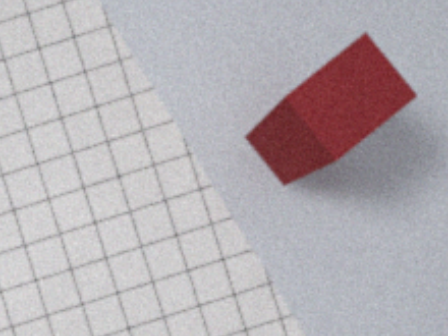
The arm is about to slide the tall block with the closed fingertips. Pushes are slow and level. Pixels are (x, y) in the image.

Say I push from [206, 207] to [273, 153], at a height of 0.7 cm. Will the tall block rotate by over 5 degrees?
No.
